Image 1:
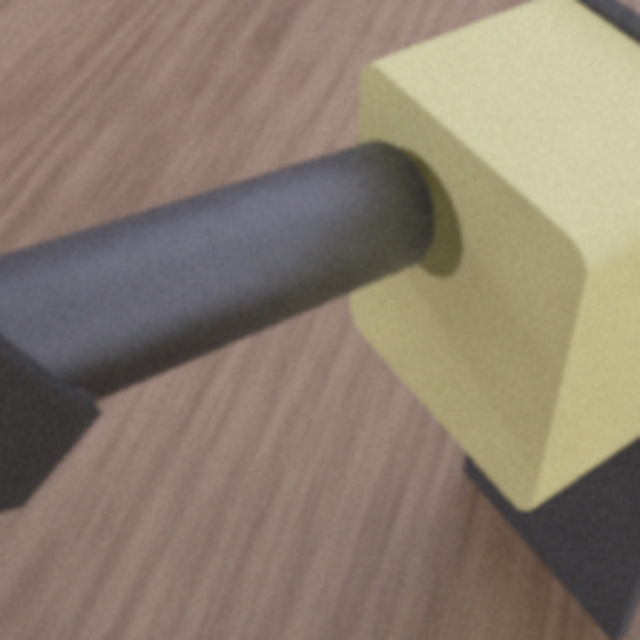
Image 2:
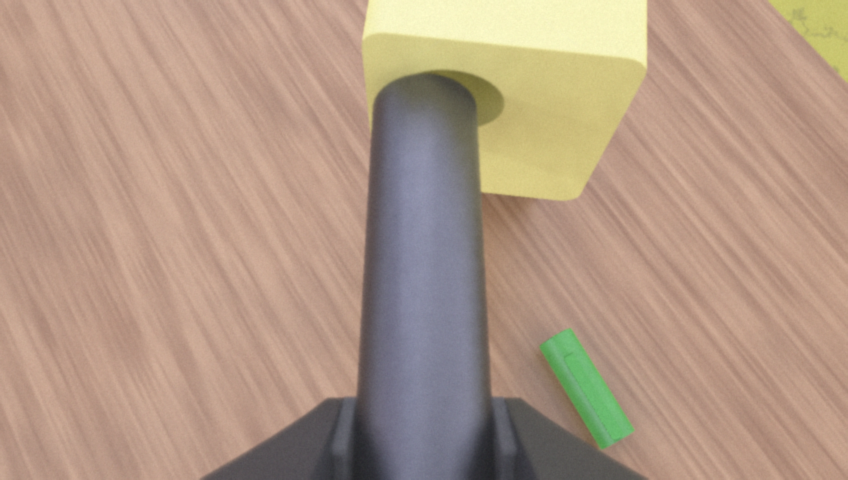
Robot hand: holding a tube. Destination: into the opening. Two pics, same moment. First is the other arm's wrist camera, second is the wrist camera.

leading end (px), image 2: (424, 111)
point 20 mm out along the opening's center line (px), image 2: (440, 183)
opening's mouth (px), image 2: (449, 101)
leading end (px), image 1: (387, 205)
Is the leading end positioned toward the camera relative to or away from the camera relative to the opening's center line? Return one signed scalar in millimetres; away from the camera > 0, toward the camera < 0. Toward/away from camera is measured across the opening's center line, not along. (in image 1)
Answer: +3.9
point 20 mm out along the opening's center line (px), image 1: (320, 259)
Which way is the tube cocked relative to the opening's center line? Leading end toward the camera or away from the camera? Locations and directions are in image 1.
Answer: away
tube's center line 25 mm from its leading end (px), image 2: (424, 204)
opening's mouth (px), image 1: (418, 212)
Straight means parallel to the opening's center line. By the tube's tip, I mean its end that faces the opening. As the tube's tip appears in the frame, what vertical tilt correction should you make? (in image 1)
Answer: Tip tilted up
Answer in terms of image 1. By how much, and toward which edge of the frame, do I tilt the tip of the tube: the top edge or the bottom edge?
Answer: 3° toward the top edge
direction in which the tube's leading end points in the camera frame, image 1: [0.69, -0.23, 0.69]
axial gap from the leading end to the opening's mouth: 2.8 mm
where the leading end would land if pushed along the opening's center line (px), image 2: (426, 100)
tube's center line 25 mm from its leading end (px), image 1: (273, 246)
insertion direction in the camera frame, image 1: [0.79, -0.35, 0.51]
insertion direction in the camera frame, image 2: [0.11, -0.93, 0.35]
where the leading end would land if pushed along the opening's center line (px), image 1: (400, 198)
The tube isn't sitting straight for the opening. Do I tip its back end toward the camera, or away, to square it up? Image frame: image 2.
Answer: Away
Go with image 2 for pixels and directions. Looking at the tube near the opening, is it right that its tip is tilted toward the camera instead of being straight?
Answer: No
